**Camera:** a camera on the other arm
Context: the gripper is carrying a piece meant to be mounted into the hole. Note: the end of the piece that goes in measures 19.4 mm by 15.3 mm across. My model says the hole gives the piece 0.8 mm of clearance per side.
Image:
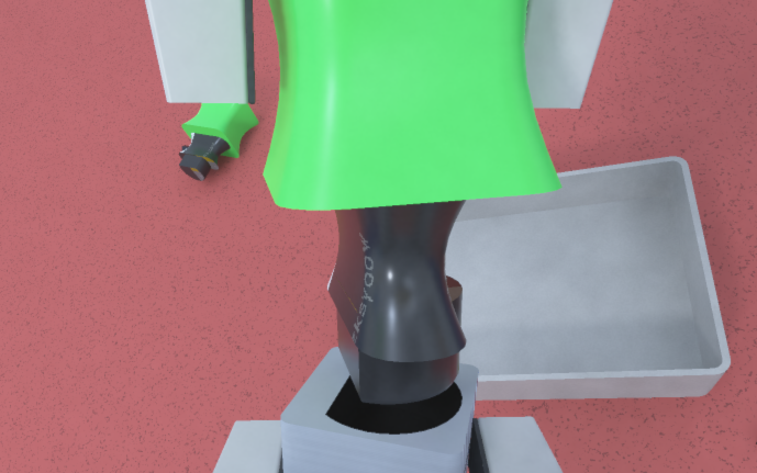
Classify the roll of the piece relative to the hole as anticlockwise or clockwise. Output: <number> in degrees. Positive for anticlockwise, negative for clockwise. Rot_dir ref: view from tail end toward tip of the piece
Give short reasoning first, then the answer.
Across its tip, its midline runs from (336, 377) to (437, 365)
Matched to the hole, that would run from (338, 366) to (439, 376)
So it's rolled about 28° anticlockwise
Answer: 28
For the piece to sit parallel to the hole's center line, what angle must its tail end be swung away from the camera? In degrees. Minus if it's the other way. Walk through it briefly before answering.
Tip at (387, 371)
30 mm back along its center line: (384, 145)
If it were straight, that would be at (396, 146)
The difference has a component of 1.0 px further from the camera
At about 0.94 px/mm, that's 1.0 / 0.94 = 1.1 mm
Its tail end leans asin(1.1 / 30) = 2° that way, so its tip points nearer to the camera
Answer: -2
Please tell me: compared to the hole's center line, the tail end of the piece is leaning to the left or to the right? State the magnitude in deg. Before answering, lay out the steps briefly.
Tip at (387, 371)
30 mm back along its center line: (384, 145)
If it were straight, that would be at (396, 146)
The difference has a component of 11.6 px to the left
At about 8.51 px/mm, that's 11.6 / 8.51 = 1.4 mm
Its tail end leans asin(1.4 / 30) = 3° that way, so its tip points to the right
Answer: 3° left
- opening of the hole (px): (386, 391)
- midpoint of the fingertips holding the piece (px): (374, 103)
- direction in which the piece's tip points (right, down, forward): [0.05, 0.93, 0.37]
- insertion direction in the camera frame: [0.01, 0.91, 0.41]
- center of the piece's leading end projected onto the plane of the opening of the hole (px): (386, 390)
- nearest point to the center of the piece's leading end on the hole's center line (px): (387, 371)
